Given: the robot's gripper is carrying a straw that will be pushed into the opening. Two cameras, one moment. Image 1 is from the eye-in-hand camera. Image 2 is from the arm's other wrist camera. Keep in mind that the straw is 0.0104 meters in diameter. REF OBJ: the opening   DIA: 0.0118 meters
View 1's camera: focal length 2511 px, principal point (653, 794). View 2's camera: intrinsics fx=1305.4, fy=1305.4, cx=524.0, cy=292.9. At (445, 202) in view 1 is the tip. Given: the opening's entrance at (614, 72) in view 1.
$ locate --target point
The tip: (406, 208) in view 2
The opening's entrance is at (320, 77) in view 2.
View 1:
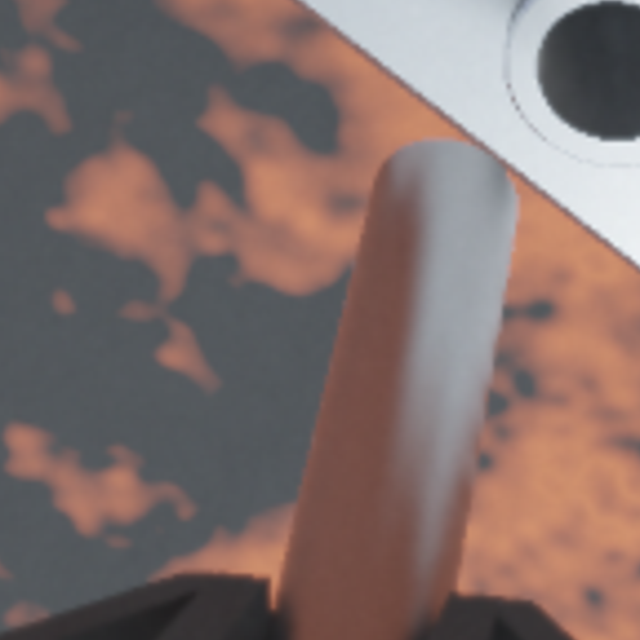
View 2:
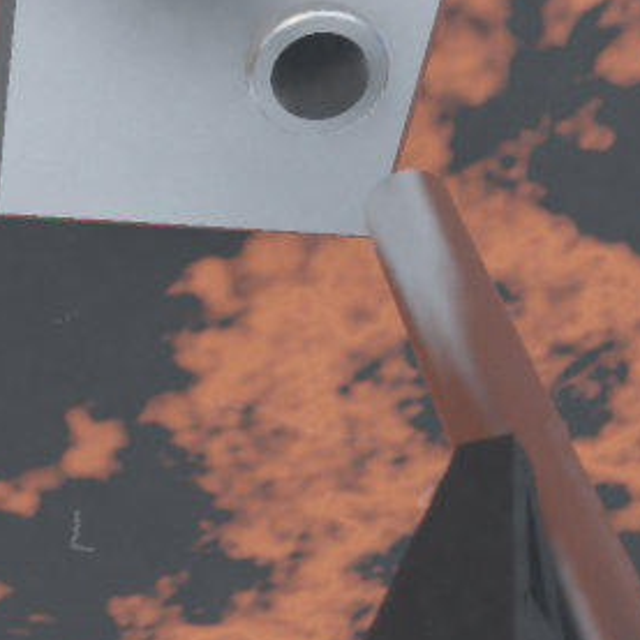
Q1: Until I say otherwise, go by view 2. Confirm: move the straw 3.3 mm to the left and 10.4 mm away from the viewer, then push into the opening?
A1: Not yet. That move goes the wrong way. Move the straw 3.3 mm to the left and 10.4 mm toward the viewer. Then guide it straight in.
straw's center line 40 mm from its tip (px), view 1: (371, 571)
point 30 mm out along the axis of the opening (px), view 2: (381, 225)
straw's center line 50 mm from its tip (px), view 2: (548, 532)
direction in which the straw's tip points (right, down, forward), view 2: [-0.31, -0.61, 0.73]
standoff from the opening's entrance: 15.9 mm
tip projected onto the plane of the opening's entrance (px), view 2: (374, 134)
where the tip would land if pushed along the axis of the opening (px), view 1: (471, 87)
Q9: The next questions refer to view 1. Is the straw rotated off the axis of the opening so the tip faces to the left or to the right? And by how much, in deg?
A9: left, 1°
